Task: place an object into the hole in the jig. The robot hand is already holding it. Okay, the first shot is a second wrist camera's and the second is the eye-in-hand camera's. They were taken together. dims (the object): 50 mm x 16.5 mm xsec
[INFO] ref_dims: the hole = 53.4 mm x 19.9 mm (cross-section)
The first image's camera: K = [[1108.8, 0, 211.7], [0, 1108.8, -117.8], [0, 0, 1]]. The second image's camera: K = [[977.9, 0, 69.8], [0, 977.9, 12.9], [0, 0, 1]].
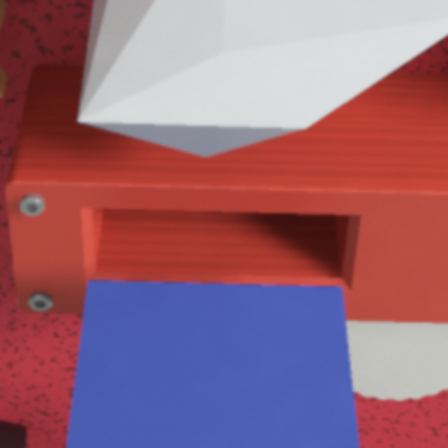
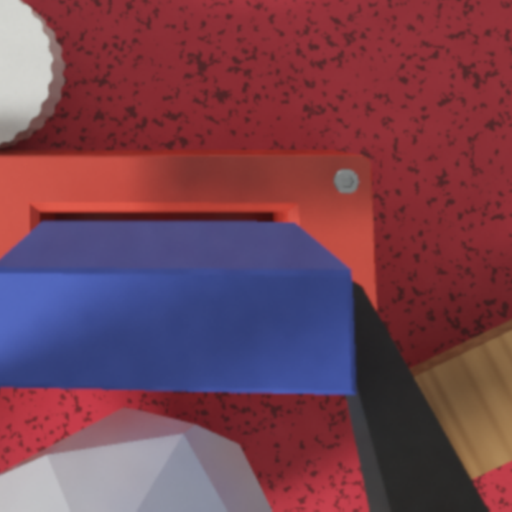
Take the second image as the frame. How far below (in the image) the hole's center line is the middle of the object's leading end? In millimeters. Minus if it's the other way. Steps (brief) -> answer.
Leading end at [167, 263], hole at [163, 259]
Gap along the axis ≈ 13.3 mm
Pushed straight in, it lands at [167, 254]
Its miss has a component of 5.8 px up in the image
Scale that way ≈ 4.8 px/mm
Offset = 5.8 / 4.8 = 1.2 mm
Answer: -1.2
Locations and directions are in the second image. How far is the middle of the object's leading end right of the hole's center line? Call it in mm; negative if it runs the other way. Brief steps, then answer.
Leading end at [167, 263], hole at [163, 259]
Gap along the axis ≈ 13.3 mm
Pushed straight in, it lands at [167, 254]
Its miss has a component of 4.4 px right
Scale that way ≈ 4.73 px/mm
Offset = 4.4 / 4.73 = 0.9 mm
Answer: 0.9
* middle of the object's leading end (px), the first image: [214, 308]
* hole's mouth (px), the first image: [219, 251]
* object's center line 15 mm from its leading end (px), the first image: [213, 375]
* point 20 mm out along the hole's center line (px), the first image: [218, 333]
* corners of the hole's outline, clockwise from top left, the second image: [38, 212], [289, 212], [292, 309], [38, 306]
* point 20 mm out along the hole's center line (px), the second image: [163, 274]
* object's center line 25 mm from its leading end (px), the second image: [168, 285]
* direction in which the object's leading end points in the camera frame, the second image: [0.10, 0.10, 0.99]
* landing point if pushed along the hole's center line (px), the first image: [215, 254]
